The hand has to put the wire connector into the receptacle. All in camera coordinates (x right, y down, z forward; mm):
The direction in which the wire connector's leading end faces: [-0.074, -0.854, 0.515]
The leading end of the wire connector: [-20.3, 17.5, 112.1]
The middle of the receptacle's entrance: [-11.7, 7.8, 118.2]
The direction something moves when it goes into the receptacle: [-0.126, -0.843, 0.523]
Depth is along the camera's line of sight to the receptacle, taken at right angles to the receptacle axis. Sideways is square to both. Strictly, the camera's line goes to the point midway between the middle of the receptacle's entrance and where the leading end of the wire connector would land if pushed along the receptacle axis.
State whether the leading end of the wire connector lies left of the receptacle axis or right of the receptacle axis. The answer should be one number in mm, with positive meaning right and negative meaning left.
-9.9
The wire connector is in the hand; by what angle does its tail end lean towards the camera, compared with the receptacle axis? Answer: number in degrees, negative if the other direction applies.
-1.0
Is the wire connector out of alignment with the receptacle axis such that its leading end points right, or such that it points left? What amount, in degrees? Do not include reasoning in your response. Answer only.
right, 2.9°
